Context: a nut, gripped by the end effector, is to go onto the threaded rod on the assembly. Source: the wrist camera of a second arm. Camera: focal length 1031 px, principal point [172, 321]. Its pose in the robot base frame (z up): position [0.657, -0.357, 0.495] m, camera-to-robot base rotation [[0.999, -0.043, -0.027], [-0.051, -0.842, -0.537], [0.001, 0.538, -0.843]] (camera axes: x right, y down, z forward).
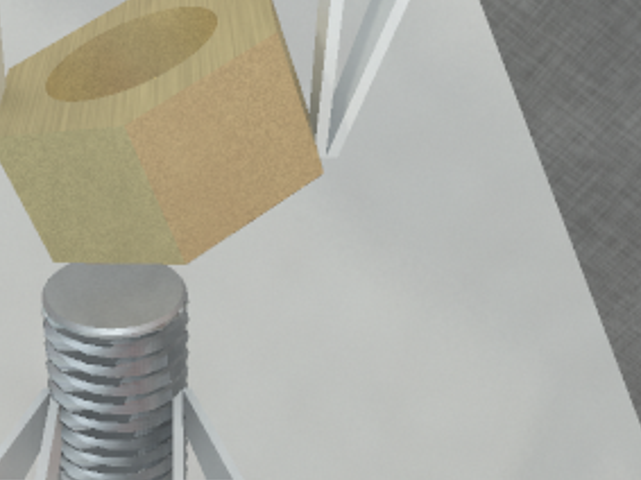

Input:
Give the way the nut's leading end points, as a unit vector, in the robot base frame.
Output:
[0.31, -0.95, -0.06]

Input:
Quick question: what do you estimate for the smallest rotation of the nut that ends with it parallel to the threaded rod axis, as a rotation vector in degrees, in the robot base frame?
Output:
[-1, 1, -21]

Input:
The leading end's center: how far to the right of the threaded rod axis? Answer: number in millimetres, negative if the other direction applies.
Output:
10.7

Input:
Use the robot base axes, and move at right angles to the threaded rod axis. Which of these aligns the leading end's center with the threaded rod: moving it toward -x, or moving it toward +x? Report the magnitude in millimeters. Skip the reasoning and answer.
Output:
-x, 10.9 mm

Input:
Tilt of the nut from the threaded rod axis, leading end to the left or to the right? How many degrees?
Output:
Right, 21°

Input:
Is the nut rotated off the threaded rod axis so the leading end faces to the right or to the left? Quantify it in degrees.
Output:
Right, 21°

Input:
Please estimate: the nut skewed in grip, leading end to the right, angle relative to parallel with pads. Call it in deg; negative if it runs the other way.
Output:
21

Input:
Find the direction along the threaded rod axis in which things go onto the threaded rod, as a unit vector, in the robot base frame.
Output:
[-0.05, -1.00, -0.05]

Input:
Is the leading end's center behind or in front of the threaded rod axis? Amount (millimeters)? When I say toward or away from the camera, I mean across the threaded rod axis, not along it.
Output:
In front, 5.3 mm

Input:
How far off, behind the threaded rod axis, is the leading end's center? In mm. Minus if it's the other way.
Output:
-5.3

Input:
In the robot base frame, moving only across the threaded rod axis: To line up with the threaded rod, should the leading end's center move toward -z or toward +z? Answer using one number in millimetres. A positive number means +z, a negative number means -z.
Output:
-5.1

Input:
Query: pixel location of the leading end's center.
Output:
[184, 180]

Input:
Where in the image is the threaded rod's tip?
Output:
[114, 288]

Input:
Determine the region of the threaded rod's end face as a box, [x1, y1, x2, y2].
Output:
[45, 253, 182, 328]

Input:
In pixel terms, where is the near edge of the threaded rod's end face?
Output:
[113, 328]

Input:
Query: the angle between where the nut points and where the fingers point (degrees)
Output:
21°

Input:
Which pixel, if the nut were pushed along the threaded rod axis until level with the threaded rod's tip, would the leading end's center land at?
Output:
[183, 307]

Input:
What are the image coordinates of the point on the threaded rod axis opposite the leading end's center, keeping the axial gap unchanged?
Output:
[109, 164]
